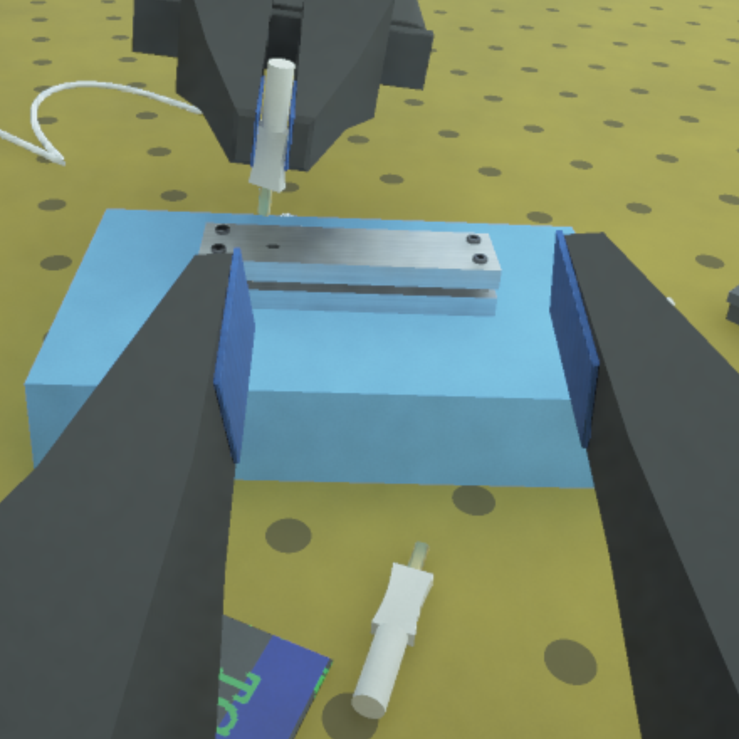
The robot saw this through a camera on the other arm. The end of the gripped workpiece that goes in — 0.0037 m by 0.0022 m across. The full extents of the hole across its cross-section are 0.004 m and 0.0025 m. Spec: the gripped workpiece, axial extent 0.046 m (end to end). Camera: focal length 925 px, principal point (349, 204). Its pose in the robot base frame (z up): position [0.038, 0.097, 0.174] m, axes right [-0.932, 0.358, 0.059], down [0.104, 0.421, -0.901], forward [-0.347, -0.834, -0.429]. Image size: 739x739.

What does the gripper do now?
Tilt the gripped workpiece's back end 5° to the left and 4° away from the viewer, pivoting on its tip. Twist it 24° anticlockwise, as seen from its back end. Shift the gripped workpiece 3.1 mm to the right and 3.1 mm away from the viewer. Then push it straight in.

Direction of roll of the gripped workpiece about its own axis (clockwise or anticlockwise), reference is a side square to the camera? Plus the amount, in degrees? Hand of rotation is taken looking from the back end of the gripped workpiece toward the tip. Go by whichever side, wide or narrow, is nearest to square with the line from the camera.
Hard to tell from this view: somewhere between 66° clockwise and 7° clockwise. I'd look again from closer, or from another side.

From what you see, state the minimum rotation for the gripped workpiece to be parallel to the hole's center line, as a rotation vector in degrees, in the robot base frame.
[5, 4, 0]

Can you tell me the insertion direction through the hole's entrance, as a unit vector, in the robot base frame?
[0.00, 0.00, -1.00]

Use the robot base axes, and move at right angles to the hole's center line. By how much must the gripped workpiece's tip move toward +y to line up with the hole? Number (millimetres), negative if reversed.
-2.0

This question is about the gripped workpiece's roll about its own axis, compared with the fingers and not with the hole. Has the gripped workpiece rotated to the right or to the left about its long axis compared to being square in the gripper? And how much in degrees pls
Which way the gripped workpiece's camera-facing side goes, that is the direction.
Can't tell exactly from this view: probably between 39° left and 20° right. A closer look or another angle would help.
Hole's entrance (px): (273, 246)
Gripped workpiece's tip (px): (263, 213)
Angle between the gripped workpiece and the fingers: 90°
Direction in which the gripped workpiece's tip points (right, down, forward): [-0.15, 0.86, 0.48]
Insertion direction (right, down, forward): [-0.06, 0.90, 0.43]
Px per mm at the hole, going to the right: 3.4
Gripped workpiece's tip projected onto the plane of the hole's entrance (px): (262, 251)
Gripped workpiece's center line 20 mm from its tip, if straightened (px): (264, 148)
